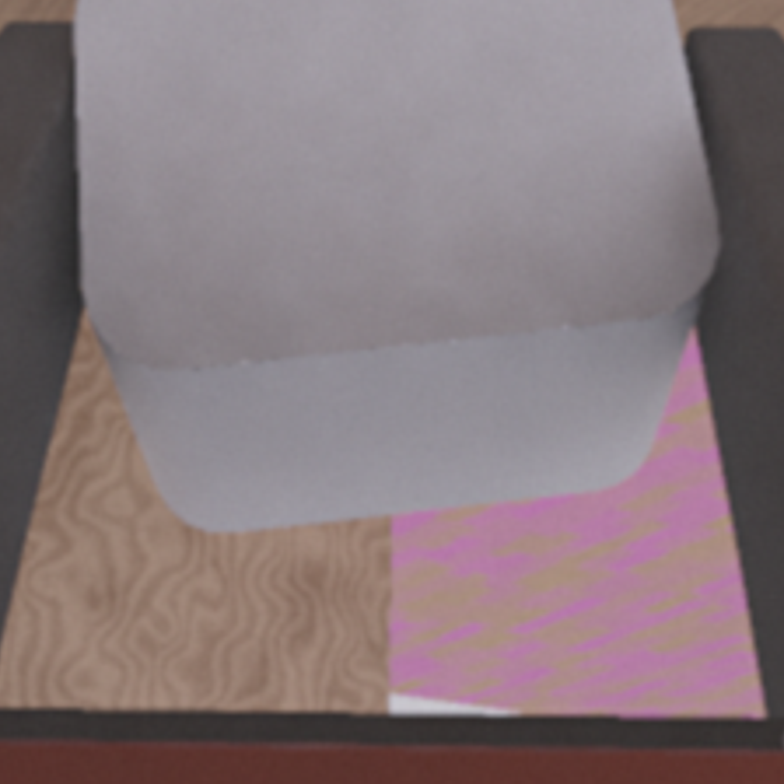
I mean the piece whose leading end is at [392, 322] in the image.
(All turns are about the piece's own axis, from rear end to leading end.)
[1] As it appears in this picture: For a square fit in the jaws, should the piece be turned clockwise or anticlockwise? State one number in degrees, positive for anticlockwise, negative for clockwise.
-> -7.1
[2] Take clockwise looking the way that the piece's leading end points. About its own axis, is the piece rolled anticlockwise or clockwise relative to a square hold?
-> Anticlockwise
